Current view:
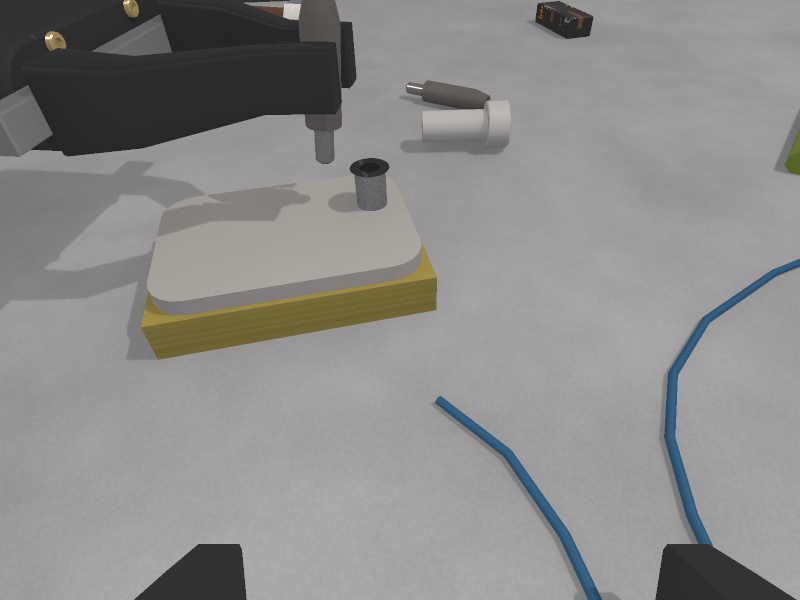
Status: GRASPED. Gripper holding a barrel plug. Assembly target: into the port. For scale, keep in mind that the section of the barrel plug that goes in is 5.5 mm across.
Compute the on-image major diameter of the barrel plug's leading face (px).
13
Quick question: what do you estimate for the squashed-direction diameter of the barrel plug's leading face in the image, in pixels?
6
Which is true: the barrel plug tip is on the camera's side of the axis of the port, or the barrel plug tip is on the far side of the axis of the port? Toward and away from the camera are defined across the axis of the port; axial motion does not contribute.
Far side
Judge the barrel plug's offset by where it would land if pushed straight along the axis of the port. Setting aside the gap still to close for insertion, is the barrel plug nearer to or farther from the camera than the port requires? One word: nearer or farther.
farther
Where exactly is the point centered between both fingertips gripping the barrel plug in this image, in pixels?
[343, 66]
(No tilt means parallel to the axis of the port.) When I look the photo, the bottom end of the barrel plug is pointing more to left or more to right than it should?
left
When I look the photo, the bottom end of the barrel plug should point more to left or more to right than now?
right
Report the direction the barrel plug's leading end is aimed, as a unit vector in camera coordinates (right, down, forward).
[-0.06, 0.76, 0.65]
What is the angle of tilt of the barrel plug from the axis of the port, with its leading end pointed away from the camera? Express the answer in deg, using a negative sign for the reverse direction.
-1
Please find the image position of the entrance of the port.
[369, 167]
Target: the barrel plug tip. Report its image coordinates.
[325, 161]
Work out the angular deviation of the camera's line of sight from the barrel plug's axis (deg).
65
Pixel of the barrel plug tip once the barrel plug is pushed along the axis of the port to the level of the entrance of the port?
[325, 165]
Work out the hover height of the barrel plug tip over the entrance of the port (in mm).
1.3
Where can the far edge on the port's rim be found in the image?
[368, 162]
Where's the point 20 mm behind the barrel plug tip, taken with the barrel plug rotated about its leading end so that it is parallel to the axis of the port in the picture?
[315, 92]
